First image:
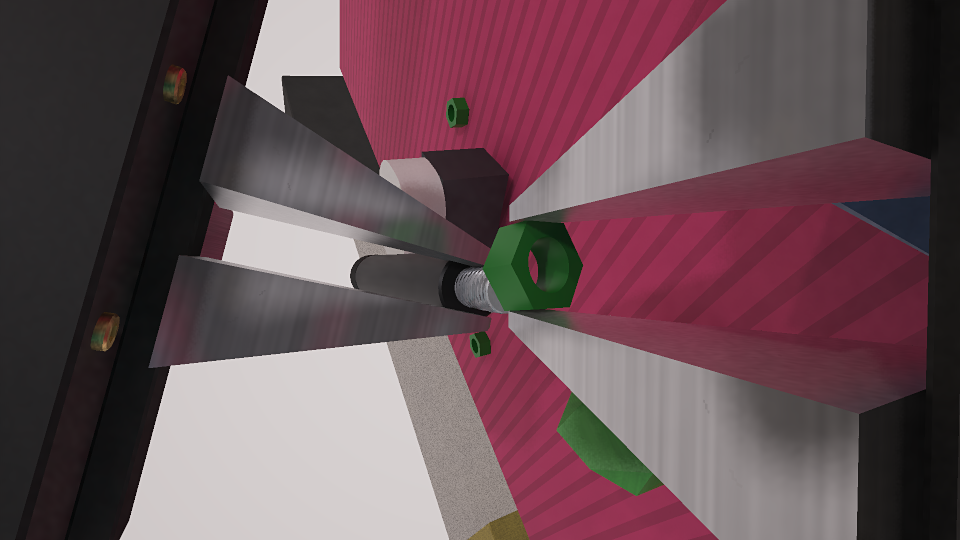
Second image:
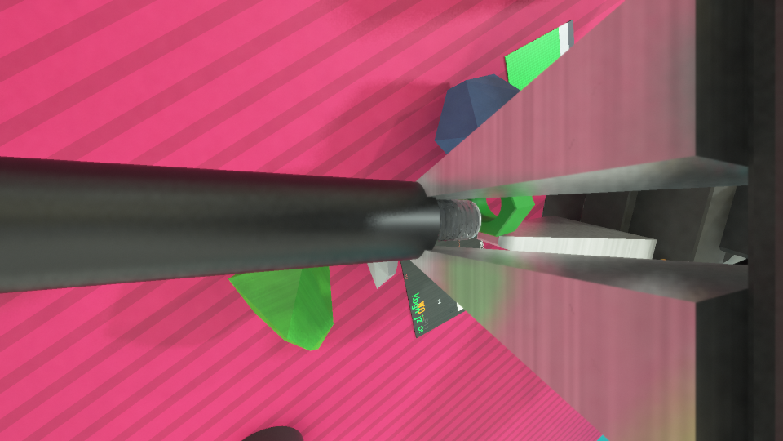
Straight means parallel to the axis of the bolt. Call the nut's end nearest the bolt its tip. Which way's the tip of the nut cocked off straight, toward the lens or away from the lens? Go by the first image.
Toward
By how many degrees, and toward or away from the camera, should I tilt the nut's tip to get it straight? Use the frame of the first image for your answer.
8 degrees, away from the camera.
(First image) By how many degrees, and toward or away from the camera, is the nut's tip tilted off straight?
8 degrees, toward the camera.
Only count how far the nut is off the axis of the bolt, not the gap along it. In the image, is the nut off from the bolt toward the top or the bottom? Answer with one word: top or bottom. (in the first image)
top
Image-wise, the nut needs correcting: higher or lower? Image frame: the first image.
Lower
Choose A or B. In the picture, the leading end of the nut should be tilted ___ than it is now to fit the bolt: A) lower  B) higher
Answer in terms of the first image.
B
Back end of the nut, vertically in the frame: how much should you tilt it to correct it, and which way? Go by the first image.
7°, down
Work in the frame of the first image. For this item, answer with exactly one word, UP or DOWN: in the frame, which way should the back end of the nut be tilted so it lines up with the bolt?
DOWN
